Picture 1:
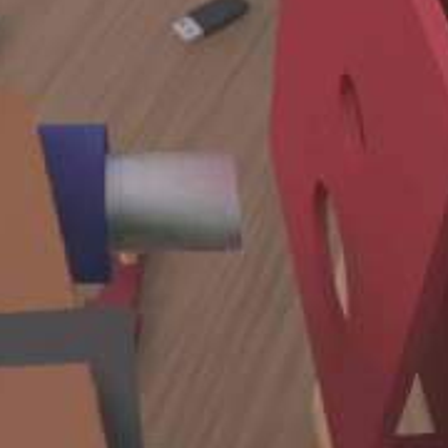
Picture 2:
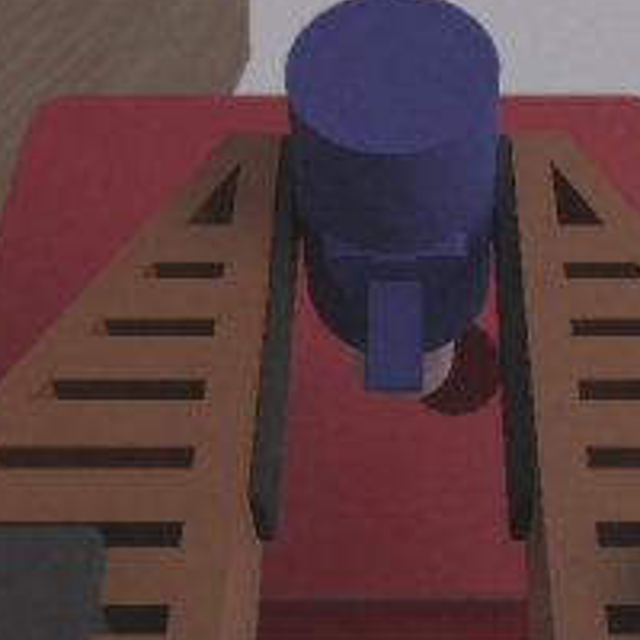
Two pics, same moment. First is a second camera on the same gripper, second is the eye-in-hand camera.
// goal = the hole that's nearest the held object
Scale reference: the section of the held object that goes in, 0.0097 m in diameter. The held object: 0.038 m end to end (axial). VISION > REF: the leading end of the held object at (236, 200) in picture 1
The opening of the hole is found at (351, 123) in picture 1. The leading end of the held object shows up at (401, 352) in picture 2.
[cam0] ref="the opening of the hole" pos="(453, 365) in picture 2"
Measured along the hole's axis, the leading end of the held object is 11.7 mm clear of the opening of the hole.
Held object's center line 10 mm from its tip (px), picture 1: (136, 201)
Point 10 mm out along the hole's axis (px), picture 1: (248, 129)
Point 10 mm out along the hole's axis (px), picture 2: (455, 314)
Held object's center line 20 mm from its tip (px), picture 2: (397, 219)
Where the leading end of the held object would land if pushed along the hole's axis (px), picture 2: (402, 412)
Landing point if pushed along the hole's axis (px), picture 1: (357, 194)
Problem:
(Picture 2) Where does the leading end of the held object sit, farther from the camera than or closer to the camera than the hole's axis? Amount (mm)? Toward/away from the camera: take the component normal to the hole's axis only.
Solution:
4.8 mm closer
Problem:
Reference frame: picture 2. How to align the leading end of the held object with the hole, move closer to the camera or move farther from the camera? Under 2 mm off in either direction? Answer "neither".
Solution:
Farther
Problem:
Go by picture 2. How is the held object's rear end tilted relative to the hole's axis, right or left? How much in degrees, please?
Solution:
0 degrees
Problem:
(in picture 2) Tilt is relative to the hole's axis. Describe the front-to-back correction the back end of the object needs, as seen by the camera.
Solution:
Leaning toward the camera
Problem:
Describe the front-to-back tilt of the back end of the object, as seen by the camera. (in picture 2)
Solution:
Leaning away from the camera
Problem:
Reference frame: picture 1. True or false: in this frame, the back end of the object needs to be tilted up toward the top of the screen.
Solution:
False
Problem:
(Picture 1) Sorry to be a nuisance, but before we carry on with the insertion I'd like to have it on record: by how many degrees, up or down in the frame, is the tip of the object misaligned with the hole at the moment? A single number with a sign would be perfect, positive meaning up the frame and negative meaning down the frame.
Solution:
-2°
